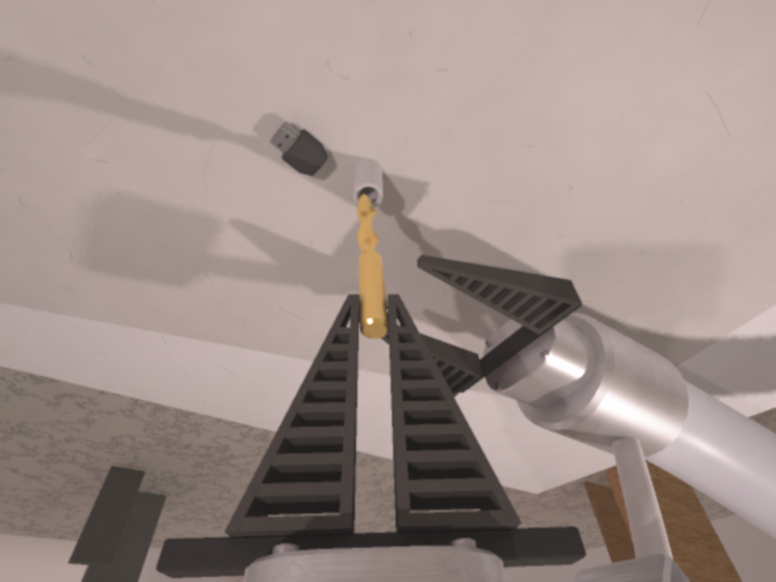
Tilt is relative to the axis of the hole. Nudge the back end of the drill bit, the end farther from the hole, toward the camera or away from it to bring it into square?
Away from it
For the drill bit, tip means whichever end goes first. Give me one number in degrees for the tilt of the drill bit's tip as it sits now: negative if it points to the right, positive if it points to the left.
+2°
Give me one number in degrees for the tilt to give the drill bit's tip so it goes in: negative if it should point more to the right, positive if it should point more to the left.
-2°
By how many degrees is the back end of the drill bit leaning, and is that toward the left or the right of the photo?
2°, toward the right.
